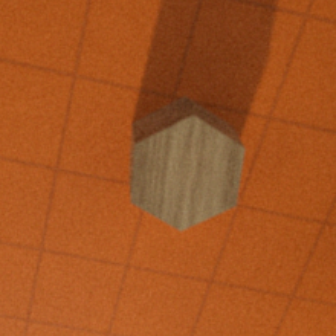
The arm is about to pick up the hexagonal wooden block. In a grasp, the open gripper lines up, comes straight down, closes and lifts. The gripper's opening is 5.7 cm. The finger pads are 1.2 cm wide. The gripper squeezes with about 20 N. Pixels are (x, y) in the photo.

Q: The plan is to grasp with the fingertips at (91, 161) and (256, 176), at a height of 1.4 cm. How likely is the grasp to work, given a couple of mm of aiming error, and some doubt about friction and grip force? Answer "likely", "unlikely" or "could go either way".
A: likely
